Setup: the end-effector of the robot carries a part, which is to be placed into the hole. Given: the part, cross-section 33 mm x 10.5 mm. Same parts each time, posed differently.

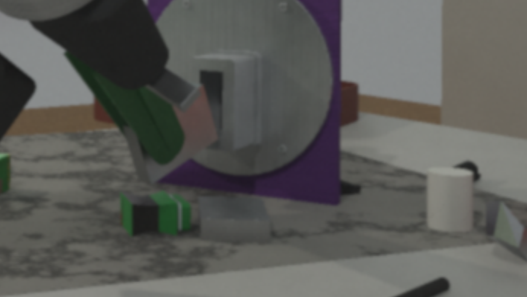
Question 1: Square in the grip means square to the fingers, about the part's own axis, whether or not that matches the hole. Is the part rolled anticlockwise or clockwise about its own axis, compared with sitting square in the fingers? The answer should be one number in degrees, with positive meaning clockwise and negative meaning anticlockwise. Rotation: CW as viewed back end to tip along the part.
-21
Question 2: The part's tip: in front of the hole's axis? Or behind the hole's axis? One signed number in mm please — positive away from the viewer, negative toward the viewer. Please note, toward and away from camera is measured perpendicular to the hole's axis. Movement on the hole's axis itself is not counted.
1.0
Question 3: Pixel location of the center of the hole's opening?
(210, 104)
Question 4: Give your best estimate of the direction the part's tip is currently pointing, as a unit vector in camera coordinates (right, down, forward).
[0.76, -0.38, 0.52]
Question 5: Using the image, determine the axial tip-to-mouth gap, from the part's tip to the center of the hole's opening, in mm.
8.4 mm

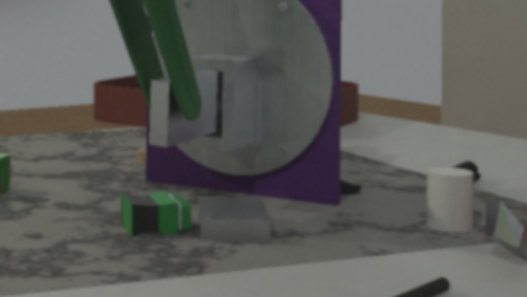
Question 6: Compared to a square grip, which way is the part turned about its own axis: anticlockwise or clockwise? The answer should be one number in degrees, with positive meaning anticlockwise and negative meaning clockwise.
-14
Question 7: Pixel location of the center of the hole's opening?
(210, 104)
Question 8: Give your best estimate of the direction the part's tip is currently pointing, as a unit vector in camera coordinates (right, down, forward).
[0.60, -0.02, 0.80]
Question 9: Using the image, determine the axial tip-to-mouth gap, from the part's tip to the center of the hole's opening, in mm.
3.9 mm

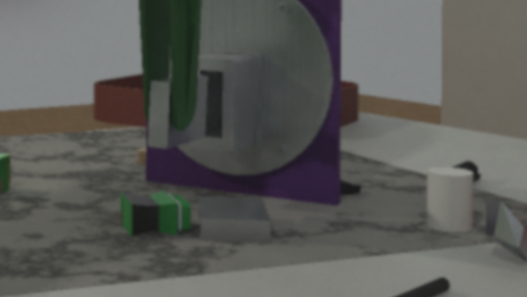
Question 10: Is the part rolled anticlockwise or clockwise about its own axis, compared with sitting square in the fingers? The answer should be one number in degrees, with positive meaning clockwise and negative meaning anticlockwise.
-10
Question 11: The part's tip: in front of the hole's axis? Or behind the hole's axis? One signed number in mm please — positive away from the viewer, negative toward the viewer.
2.3
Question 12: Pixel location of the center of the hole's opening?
(210, 104)
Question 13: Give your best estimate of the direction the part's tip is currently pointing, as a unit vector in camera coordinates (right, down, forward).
[0.48, 0.04, 0.87]
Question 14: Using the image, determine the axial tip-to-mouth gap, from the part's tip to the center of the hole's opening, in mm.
12.2 mm

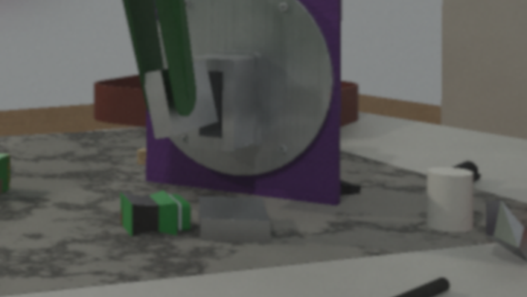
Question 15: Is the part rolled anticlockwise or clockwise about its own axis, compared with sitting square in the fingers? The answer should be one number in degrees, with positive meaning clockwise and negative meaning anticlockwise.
-13
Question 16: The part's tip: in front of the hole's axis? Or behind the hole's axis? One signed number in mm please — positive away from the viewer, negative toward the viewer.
-3.0
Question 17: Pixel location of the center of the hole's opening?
(210, 104)
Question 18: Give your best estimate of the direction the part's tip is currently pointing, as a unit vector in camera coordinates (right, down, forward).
[0.55, -0.02, 0.83]
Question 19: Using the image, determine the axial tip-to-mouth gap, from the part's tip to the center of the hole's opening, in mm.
12.2 mm

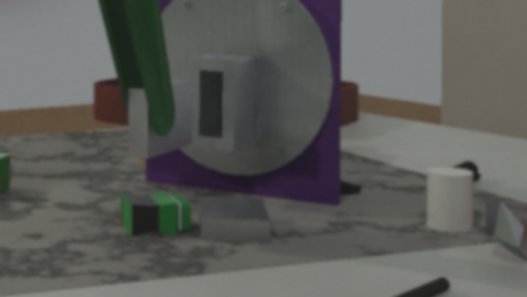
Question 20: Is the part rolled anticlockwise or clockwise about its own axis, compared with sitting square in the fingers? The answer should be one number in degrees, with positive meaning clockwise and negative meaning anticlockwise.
0
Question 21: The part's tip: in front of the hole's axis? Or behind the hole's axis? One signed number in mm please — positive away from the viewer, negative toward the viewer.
0.0
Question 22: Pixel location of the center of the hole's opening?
(210, 104)
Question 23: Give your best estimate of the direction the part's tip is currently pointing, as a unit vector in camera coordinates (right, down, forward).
[0.52, 0.01, 0.85]
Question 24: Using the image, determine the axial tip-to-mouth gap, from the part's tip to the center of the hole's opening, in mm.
34.4 mm

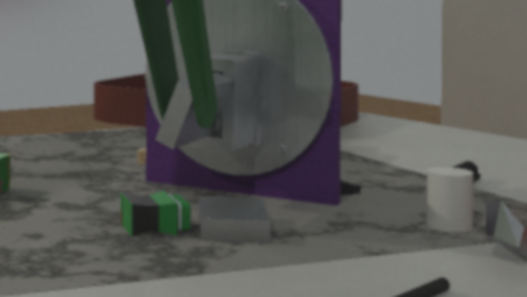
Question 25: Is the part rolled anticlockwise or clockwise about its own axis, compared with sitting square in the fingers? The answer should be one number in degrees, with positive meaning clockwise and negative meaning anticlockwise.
22
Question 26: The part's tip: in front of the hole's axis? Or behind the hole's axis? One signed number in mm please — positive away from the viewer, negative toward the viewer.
-2.7
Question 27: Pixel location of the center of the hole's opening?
(210, 104)
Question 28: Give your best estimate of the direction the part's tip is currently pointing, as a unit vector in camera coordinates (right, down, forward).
[0.51, 0.00, 0.86]
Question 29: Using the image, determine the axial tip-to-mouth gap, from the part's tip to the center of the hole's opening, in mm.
1.3 mm

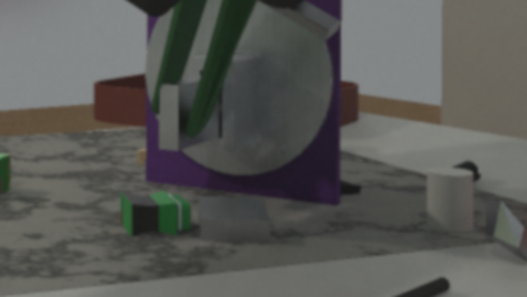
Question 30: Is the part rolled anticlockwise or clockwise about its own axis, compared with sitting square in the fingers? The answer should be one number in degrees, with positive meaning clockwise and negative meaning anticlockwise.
-28
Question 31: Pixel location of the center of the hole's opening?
(210, 104)
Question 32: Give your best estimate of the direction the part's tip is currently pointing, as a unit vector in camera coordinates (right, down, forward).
[0.53, 0.01, 0.85]
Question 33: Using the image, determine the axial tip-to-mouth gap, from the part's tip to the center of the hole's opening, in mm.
1.5 mm

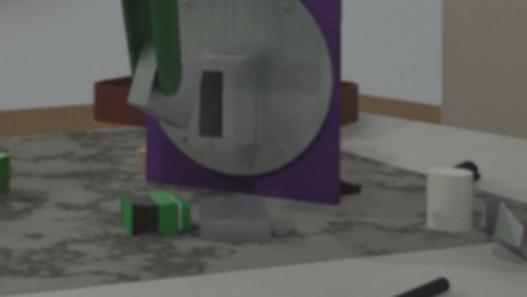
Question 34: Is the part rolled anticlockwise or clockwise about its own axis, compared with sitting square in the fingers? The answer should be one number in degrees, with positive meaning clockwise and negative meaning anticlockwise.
6
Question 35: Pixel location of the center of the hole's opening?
(210, 104)
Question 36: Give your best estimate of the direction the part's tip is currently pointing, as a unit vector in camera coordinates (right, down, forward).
[0.49, 0.36, 0.79]
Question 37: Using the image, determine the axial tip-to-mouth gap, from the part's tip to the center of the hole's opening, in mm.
29.9 mm
